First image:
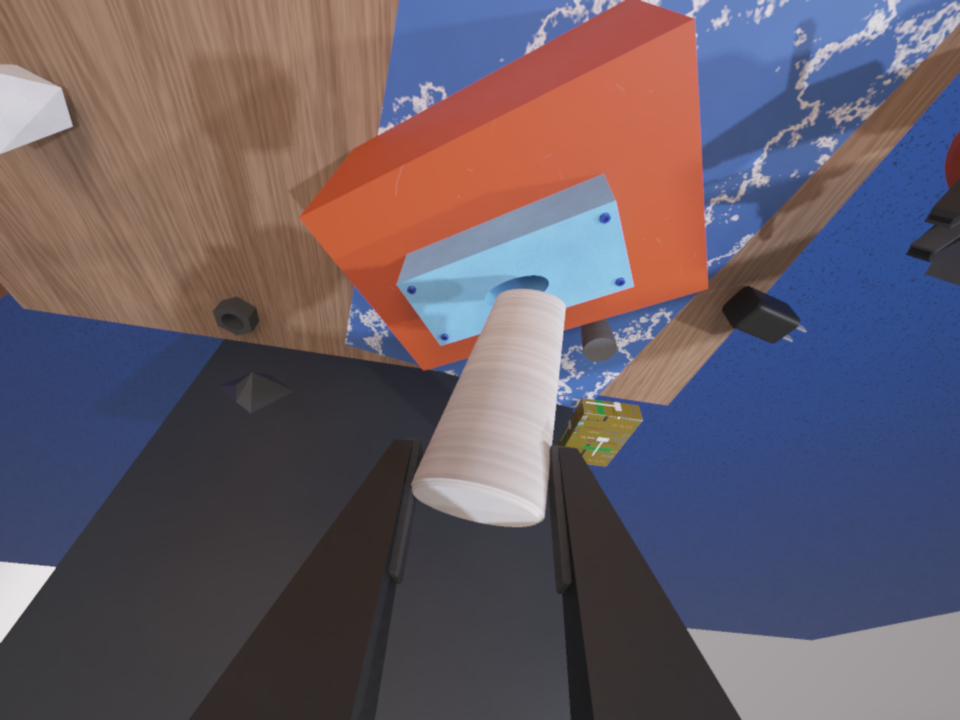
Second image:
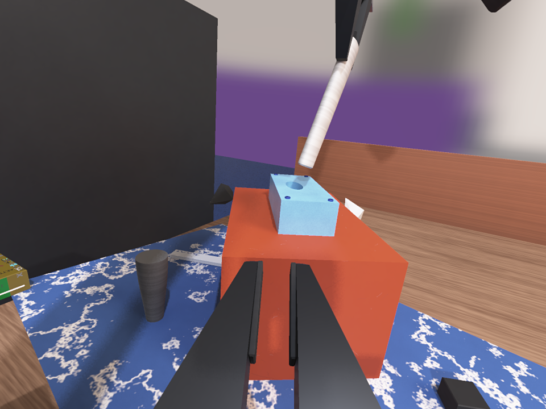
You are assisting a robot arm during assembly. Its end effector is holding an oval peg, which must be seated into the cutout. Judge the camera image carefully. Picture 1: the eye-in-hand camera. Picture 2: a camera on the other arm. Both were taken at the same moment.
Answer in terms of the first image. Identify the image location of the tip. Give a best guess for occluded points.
x=530, y=302
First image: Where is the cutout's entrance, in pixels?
x=516, y=292
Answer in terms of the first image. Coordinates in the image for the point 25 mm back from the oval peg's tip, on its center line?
x=523, y=328
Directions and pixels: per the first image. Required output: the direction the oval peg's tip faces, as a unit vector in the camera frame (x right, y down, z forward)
[0.22, -0.54, 0.81]
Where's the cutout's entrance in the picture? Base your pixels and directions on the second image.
x=294, y=185
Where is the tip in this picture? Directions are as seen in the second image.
x=304, y=166
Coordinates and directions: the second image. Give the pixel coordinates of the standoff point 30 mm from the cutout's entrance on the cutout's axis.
x=297, y=153
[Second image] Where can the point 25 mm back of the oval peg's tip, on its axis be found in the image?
x=315, y=139
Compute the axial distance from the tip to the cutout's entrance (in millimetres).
20
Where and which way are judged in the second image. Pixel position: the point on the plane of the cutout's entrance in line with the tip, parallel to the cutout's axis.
x=302, y=188
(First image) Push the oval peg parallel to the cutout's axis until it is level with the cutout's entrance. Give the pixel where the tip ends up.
x=529, y=276
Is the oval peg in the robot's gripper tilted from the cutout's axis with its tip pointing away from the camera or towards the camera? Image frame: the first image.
Away
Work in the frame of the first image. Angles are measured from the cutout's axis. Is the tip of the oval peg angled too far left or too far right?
Too far right
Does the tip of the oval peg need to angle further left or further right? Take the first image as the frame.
Further left
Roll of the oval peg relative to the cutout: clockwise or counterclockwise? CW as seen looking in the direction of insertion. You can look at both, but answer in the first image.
Clockwise
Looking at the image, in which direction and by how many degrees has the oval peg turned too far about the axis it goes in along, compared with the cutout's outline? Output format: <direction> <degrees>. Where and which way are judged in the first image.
clockwise 25
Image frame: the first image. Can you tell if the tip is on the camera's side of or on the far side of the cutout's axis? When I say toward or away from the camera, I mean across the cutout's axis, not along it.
Camera's side
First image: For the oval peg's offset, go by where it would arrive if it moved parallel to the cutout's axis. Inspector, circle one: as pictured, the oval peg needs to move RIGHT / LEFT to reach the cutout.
Left
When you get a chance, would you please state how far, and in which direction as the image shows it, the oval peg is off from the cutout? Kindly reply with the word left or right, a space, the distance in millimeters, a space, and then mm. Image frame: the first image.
right 7 mm
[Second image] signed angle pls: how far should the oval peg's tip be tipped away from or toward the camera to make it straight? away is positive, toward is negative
+7°
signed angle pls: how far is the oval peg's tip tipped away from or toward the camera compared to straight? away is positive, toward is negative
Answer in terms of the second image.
-7°
